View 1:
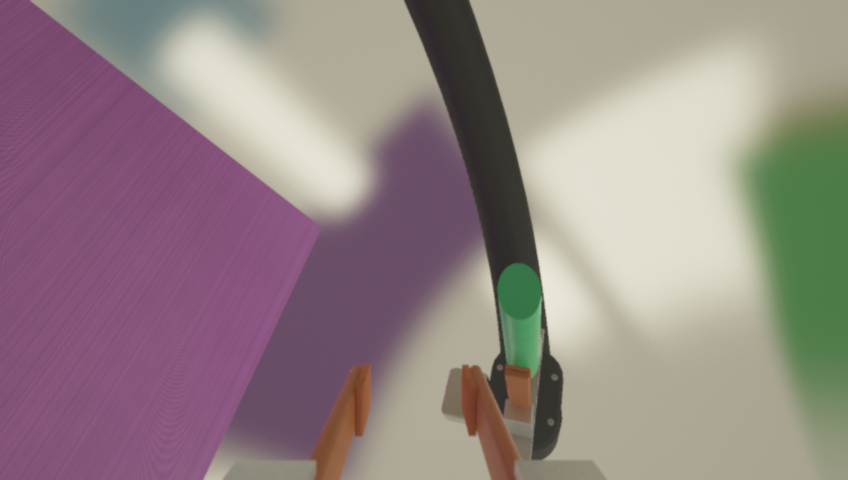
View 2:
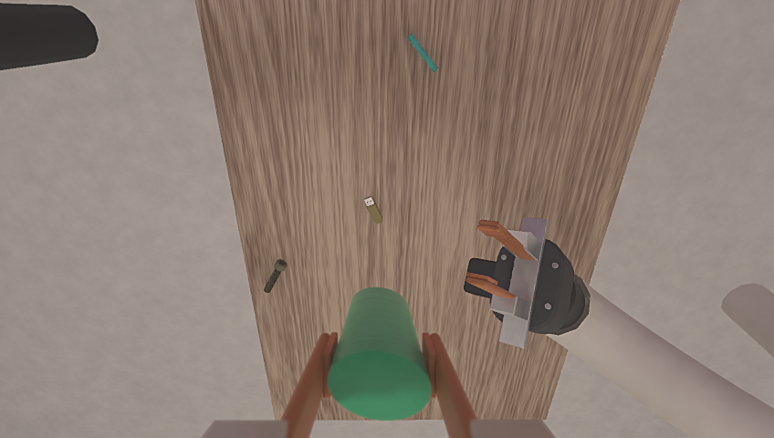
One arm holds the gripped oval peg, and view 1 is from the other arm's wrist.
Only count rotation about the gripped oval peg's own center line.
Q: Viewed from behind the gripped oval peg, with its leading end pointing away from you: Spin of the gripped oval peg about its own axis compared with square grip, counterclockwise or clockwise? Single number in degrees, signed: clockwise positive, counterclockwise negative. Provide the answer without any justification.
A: 10
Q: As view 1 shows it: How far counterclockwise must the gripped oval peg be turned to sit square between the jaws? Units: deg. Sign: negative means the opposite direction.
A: -10
